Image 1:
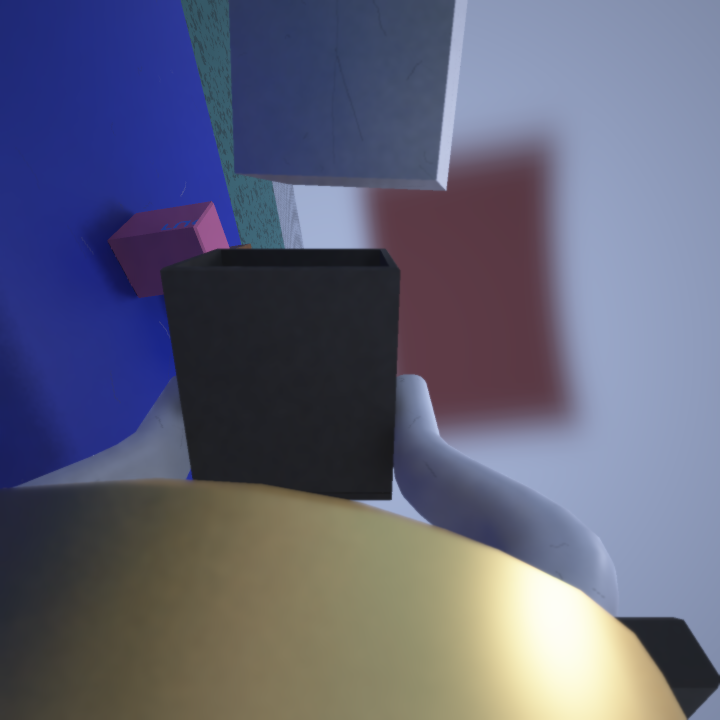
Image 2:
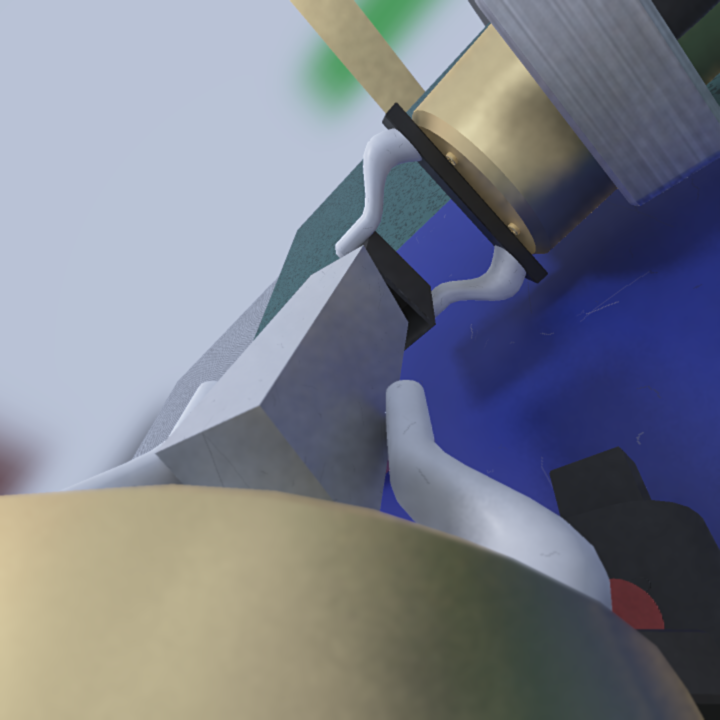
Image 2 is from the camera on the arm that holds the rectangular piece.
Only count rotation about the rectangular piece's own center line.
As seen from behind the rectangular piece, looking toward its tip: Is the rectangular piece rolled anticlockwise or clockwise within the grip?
Anticlockwise
